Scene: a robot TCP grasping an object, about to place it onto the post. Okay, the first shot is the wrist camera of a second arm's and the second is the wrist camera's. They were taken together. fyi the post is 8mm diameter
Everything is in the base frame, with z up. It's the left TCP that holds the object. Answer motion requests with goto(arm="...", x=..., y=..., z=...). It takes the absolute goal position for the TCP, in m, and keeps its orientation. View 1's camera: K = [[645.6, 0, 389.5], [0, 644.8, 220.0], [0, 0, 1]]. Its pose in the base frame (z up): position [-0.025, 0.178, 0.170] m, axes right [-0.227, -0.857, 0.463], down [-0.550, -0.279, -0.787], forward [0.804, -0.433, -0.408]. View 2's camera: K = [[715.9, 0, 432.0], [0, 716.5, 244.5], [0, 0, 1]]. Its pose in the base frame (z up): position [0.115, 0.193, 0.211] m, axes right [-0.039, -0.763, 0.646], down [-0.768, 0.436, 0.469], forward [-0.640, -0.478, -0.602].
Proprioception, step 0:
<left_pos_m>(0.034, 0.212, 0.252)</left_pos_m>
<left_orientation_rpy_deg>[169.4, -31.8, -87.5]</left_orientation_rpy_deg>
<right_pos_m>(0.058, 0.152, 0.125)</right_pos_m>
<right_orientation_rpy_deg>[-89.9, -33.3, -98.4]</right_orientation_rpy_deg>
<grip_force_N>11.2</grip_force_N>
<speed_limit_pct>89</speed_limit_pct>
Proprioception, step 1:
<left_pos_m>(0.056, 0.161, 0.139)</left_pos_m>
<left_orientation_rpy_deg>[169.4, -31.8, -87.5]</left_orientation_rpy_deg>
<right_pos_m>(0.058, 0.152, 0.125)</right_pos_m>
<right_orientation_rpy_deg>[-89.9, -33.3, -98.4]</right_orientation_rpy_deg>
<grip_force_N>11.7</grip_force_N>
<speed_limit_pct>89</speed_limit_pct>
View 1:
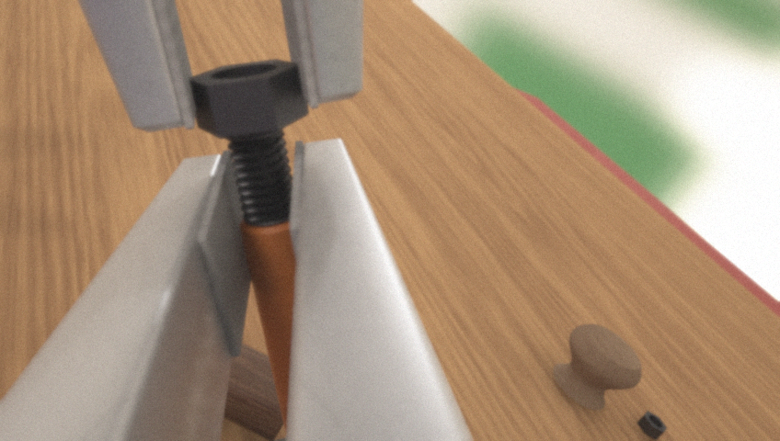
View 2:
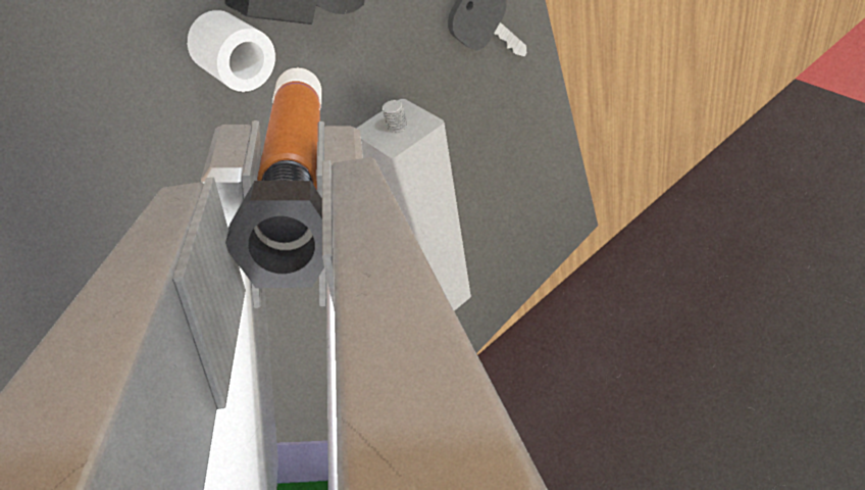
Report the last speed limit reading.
89%
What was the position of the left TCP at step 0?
(0.034, 0.212, 0.252)
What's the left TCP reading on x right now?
0.056 m
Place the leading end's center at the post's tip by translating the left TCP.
goto(arm="left", x=0.056, y=0.161, z=0.138)
